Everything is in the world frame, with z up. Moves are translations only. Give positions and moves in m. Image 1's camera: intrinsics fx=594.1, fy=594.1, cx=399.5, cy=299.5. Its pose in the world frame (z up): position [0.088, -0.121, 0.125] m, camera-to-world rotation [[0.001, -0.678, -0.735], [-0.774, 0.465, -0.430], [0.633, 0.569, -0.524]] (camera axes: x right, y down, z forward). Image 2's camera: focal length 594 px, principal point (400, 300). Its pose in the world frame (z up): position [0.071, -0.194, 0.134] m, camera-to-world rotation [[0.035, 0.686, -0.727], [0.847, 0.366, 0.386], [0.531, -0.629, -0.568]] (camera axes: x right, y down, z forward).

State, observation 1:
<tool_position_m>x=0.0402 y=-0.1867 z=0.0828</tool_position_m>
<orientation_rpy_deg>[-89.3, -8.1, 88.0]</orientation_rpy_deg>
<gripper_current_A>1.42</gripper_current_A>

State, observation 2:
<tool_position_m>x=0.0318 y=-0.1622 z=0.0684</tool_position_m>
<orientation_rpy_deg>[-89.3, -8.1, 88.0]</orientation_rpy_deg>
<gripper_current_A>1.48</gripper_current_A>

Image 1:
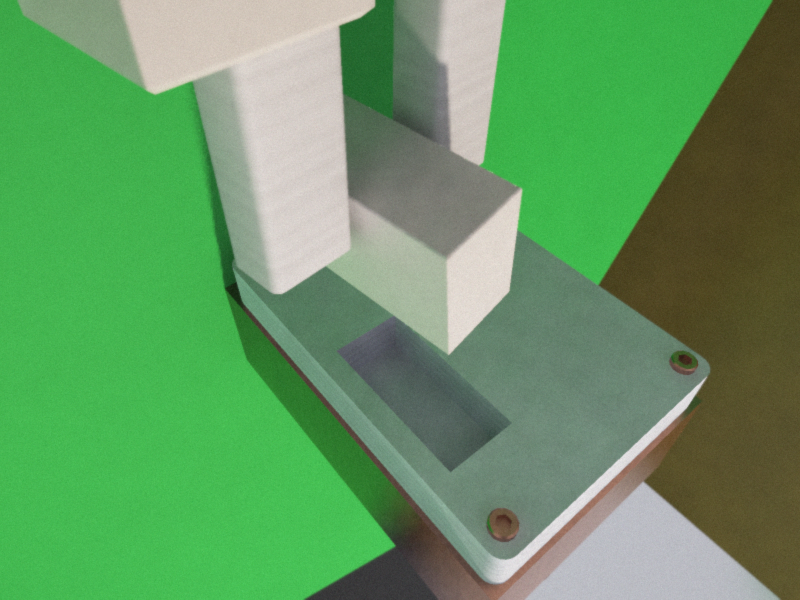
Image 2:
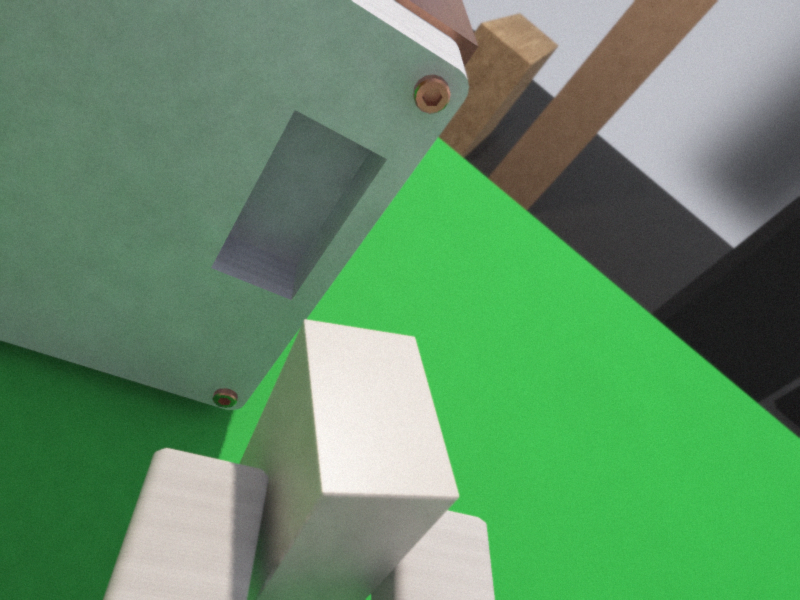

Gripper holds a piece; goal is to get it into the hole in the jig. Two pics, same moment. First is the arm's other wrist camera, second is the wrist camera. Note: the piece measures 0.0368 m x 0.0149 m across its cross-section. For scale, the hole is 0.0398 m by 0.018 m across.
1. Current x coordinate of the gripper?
0.0318 m
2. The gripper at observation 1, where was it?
x=0.0402 y=-0.1867 z=0.0828
